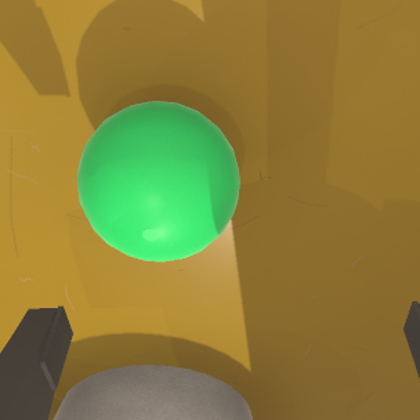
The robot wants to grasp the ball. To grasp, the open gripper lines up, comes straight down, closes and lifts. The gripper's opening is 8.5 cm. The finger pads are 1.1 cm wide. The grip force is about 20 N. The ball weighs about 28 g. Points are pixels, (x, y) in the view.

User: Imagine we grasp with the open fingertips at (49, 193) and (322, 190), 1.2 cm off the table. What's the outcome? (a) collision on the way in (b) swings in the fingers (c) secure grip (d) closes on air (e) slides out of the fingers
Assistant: c
